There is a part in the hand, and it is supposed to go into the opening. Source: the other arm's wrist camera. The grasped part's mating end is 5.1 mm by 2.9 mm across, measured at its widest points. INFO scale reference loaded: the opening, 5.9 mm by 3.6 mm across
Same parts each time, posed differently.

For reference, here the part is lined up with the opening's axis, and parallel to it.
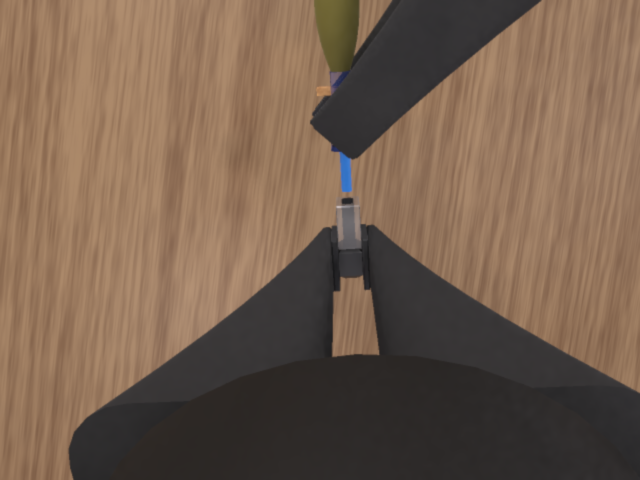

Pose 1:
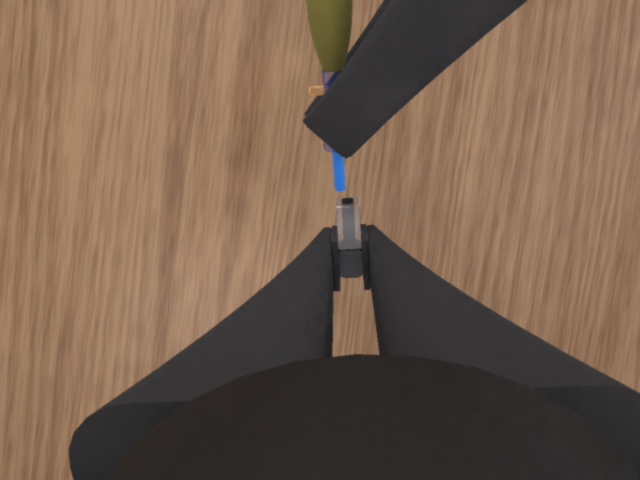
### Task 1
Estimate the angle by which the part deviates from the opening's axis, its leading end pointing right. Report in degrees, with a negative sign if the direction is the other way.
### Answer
0
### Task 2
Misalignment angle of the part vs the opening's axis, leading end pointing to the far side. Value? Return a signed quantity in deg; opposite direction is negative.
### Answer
3
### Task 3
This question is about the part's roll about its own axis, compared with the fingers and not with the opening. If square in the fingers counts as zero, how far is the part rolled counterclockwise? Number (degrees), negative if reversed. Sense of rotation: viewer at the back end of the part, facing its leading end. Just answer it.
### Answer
6
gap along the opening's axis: 4.1 mm

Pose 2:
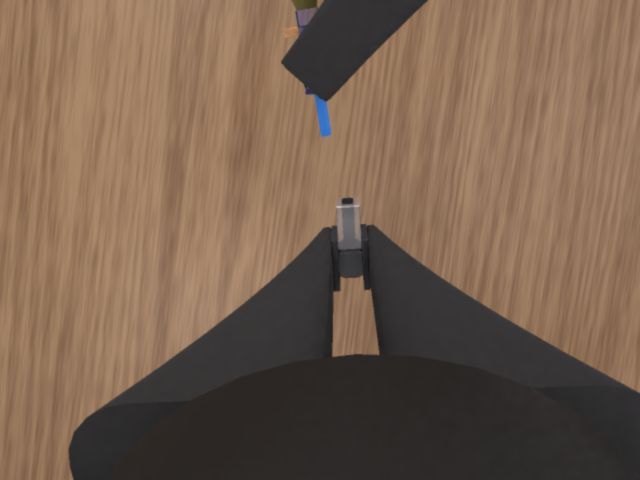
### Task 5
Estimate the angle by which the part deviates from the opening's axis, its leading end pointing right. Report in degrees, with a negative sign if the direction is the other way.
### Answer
5
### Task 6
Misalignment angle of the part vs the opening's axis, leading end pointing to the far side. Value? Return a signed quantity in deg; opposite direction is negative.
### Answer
2
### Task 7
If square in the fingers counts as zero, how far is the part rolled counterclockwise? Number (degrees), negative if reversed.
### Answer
0
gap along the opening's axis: 19.6 mm

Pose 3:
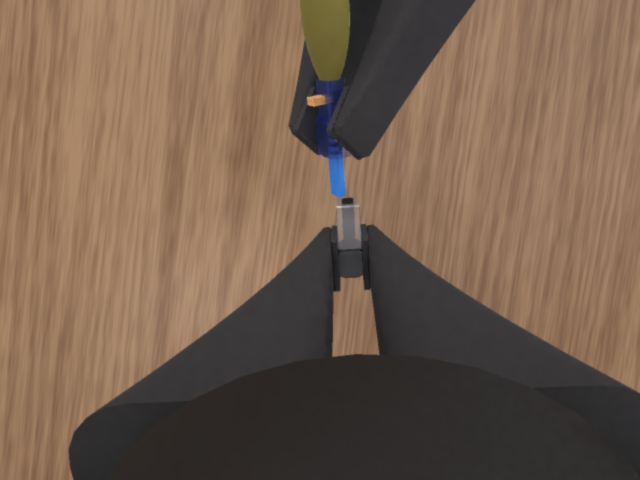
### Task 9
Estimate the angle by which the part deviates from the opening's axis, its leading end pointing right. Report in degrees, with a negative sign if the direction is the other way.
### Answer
1
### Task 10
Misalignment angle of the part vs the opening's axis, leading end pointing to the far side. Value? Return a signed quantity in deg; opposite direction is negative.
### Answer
3
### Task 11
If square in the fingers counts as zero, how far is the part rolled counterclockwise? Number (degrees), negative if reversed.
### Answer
-19
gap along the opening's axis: 1.7 mm

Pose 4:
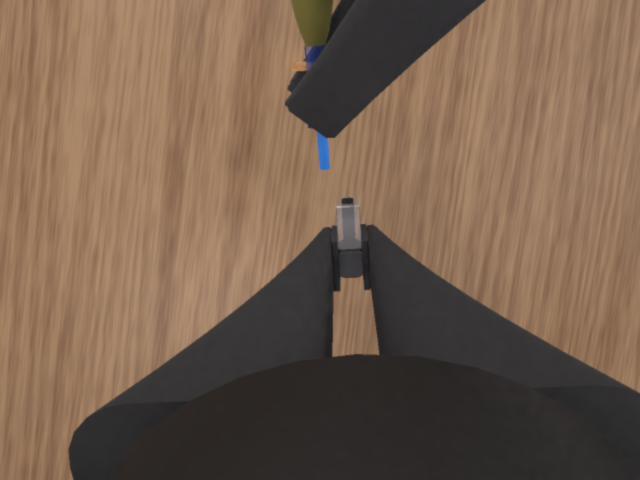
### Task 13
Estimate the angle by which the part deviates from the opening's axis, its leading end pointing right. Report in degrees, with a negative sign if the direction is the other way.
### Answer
0
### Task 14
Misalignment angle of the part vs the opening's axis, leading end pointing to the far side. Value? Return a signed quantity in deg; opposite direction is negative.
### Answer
0
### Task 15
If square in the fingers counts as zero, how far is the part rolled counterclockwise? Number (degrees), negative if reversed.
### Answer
0
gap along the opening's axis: 10.4 mm
